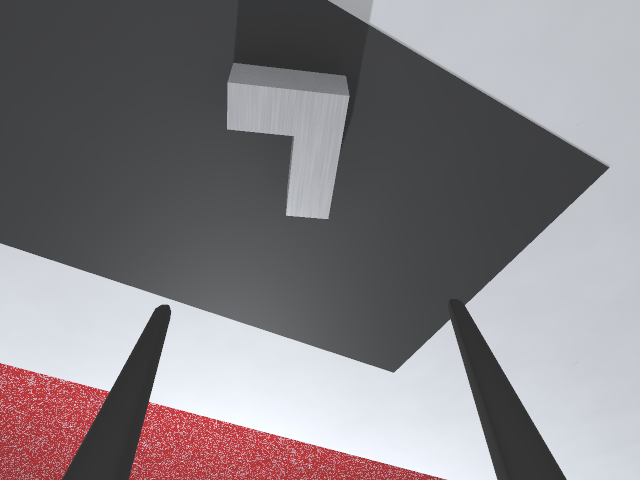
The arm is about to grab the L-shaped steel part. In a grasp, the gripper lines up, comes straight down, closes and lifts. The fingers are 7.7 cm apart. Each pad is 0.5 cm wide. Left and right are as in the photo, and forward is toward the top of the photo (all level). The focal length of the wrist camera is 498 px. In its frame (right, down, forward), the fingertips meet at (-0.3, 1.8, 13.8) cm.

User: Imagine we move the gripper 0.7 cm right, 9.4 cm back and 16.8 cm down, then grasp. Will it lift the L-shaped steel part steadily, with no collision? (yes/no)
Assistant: no

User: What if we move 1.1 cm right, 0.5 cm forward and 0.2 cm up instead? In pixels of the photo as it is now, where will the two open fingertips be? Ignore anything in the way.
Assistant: (207, 300) and (494, 295)

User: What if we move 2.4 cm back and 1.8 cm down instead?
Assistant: (194, 318) and (424, 313)

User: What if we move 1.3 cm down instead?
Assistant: (180, 276) and (439, 271)

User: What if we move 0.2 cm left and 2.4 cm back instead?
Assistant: (179, 362) and (429, 357)
